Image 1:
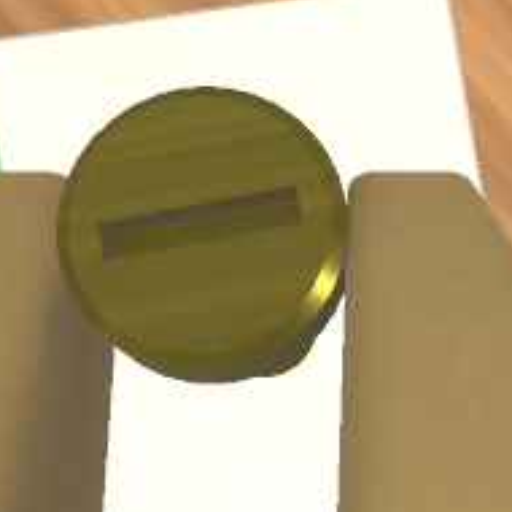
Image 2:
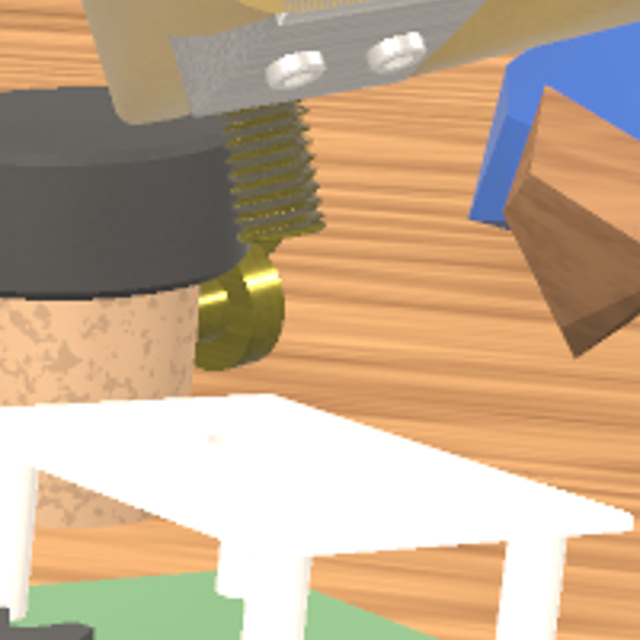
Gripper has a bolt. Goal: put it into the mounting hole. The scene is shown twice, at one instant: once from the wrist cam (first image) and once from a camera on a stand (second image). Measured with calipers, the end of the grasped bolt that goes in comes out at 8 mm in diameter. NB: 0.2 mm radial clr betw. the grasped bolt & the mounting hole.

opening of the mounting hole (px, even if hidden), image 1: (289, 221)
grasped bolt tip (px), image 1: (263, 323)
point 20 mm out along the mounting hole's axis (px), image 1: (320, 203)
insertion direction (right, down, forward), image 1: [-0.18, 0.03, 0.98]
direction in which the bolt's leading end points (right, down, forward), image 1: [0.02, 0.20, 0.98]
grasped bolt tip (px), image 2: (281, 235)
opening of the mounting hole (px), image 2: (252, 442)
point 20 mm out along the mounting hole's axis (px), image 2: (275, 220)
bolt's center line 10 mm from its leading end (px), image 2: (264, 119)
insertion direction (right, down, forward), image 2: [-0.08, 0.97, 0.23]
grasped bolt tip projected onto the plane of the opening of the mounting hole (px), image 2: (257, 465)
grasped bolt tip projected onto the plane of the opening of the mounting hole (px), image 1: (240, 324)
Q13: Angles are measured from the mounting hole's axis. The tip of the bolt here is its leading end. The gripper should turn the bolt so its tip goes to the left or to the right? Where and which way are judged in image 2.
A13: So the tip goes to the left.
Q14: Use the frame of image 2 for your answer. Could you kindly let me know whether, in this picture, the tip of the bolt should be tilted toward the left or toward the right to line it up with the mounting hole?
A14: The tip should be tilted toward the left.
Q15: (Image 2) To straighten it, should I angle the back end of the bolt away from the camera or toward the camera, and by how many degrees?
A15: Toward the camera, 2.7 degrees
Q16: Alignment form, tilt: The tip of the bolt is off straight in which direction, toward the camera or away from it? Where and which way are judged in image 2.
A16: The tip is off straight by 2.7° toward the camera.
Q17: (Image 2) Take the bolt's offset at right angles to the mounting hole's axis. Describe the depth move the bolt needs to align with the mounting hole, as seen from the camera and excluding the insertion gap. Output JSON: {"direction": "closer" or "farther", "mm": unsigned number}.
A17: {"direction": "farther", "mm": 9.4}
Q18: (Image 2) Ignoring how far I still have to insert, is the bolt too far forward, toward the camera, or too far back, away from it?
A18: It's too far forward.
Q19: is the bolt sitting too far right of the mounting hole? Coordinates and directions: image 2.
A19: yes
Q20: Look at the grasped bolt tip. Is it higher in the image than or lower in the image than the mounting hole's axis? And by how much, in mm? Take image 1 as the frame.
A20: lower, 8.5 mm
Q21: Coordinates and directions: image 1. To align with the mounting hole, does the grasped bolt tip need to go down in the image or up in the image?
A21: up
